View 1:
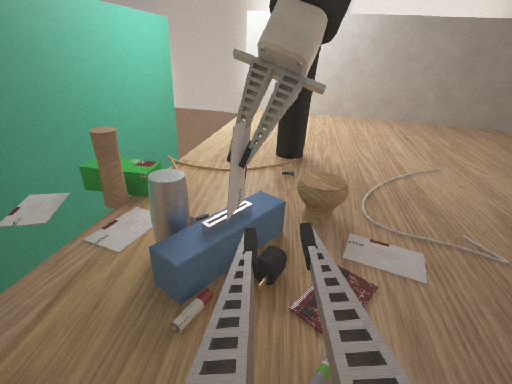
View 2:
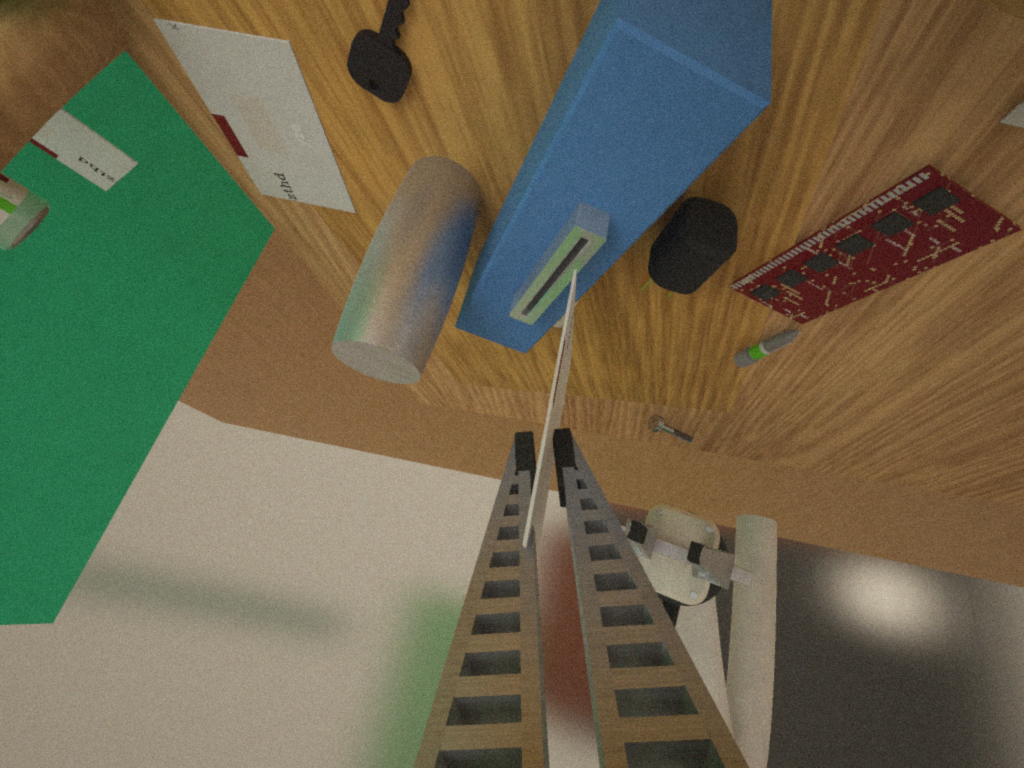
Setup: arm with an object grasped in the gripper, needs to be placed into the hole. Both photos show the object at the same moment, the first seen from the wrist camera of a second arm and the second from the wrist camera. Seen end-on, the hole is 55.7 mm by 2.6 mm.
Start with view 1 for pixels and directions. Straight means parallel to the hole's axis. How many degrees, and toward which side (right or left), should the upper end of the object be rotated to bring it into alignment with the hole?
3° to the left

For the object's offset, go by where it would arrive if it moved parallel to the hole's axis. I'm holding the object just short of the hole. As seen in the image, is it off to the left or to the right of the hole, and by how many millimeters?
To the right, 7.5 mm

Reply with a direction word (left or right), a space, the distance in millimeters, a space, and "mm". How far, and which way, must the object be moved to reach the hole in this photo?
left 7.5 mm

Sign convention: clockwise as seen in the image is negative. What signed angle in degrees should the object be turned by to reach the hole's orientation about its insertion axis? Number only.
-25

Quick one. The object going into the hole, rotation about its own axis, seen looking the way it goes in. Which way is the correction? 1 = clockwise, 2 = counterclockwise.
1

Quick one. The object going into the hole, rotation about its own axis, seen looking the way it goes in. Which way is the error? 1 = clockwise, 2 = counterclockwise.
2

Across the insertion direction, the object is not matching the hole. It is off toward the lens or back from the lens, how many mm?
Toward the lens, 9.9 mm.

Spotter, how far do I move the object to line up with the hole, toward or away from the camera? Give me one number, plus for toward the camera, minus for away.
-9.9 mm

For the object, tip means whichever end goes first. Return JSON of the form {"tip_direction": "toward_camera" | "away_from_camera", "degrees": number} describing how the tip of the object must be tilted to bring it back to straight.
{"tip_direction": "away_from_camera", "degrees": 4}
